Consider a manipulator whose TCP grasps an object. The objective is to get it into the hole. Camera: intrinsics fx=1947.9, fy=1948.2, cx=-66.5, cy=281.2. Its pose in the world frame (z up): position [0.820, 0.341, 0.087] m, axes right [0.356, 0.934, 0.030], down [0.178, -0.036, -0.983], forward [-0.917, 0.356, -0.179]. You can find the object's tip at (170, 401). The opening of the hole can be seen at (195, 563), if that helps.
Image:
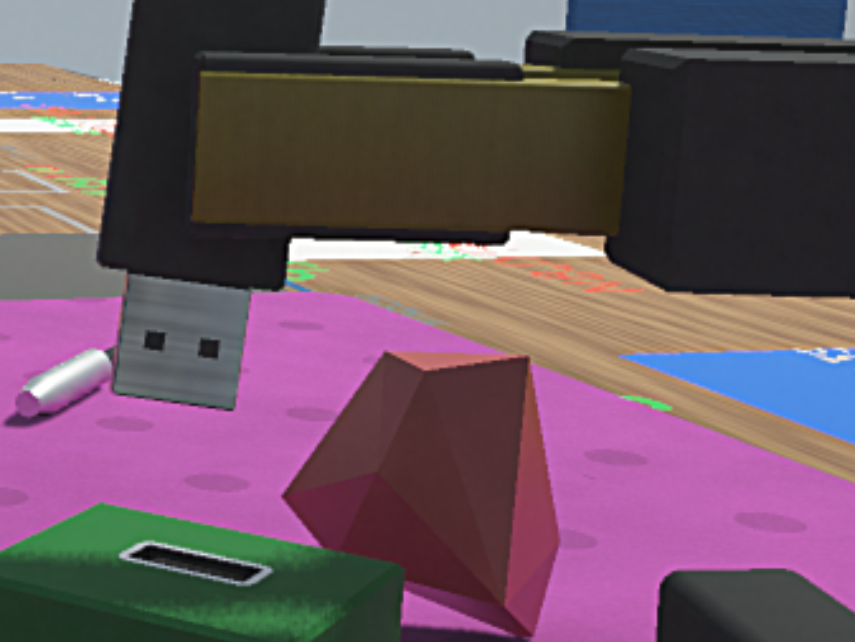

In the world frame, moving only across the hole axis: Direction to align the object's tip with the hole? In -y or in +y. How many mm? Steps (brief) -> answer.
Move right ≈ 3.2 mm, along [0.48, 0.88, 0.00]
Move away from the camera ≈ -2.6 mm, along [-0.88, 0.48, 0.00]
y: 3.2 × 0.88 + -2.6 × 0.48 = 1.6 mm
Answer: +y, 1.6 mm
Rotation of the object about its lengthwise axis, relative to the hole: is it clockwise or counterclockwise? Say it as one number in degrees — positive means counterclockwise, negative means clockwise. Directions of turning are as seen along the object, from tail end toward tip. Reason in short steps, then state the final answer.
Across its tip, its midline runs from (109, 392) to (232, 410)
Matched to the hole, that would run from (116, 391) to (227, 411)
So it's rolled about 31° counterclockwise
Answer: +31
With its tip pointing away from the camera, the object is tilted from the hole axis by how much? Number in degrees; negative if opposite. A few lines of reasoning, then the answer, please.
If it were straight, the object would be seen about 76° from end-on
It's seen about 87° from end-on
Its tail end leans 87 - 76 = 11° away from the camera, so its tip points towards the camera
Answer: -11
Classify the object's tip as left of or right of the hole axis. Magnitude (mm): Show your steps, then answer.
Tip at (170, 401), hole at (195, 563)
Gap along the axis ≈ 15.4 mm
Pushed straight in, it lands at (162, 552)
Its miss has a component of 32.7 px left
Scale that way ≈ 10.28 px/mm
Offset = 32.7 / 10.28 = 3.2 mm
Answer: left, 3.2 mm
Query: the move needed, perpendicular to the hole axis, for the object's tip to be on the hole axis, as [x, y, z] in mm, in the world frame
[3.8, 1.5, 0.0]
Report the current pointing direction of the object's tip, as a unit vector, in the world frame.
[0.11, -0.16, -0.98]
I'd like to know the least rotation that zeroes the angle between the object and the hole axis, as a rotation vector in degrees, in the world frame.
[9, 6, 0]
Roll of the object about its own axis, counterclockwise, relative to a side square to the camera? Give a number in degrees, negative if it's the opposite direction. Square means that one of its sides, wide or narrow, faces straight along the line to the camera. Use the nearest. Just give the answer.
+7
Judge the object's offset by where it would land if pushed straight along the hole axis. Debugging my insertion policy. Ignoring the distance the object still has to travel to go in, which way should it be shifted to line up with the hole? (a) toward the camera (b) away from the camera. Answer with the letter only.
a
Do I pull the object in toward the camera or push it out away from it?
Pull it in toward the camera, 2.6 mm.
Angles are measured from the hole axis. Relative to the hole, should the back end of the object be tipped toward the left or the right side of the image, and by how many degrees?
Toward the left side, 5 degrees
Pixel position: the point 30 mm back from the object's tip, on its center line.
(214, 96)
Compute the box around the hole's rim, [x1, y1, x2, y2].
[125, 544, 265, 583]
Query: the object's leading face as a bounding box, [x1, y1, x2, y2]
[108, 391, 235, 412]
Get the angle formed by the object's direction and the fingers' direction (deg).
84°
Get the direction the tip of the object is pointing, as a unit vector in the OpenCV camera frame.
[-0.14, 0.99, 0.02]
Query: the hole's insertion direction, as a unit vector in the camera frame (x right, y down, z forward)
[-0.03, 0.98, 0.18]
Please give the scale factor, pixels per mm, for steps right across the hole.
10.4
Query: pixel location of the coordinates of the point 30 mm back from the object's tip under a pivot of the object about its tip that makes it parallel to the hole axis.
(187, 93)
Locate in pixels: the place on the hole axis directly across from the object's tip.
(203, 409)
